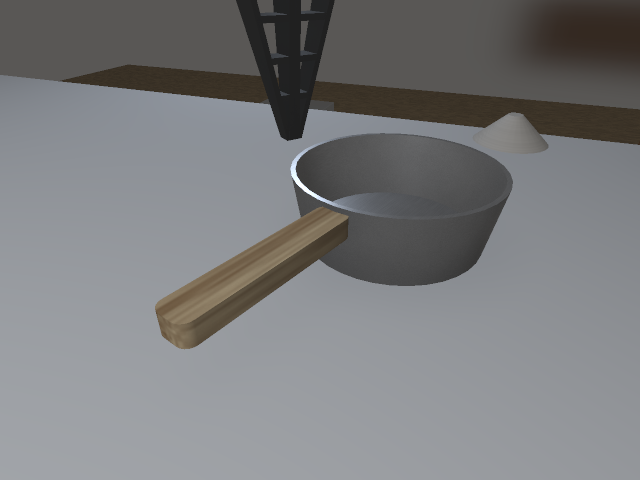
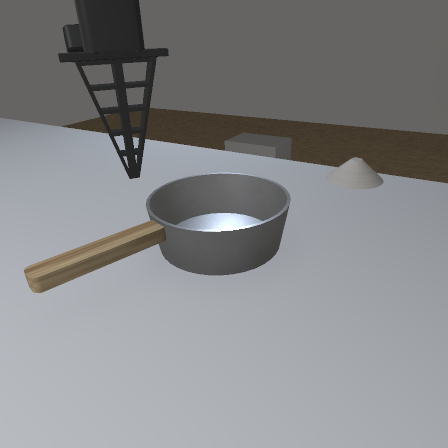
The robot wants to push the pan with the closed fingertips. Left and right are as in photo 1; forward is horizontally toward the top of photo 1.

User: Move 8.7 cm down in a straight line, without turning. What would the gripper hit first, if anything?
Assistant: The pan
